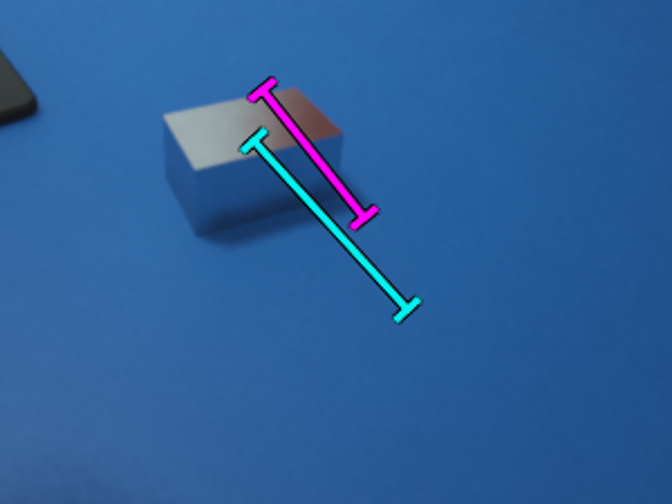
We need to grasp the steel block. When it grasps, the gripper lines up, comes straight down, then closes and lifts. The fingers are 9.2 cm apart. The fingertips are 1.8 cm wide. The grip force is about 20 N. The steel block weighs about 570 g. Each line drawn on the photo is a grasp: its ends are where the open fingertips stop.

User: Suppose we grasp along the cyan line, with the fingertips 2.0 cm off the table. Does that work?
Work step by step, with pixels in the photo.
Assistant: Open fingertips: [253, 140] and [407, 309]
Way in: a finger hits the steel block at [227, 118].
Answer: No
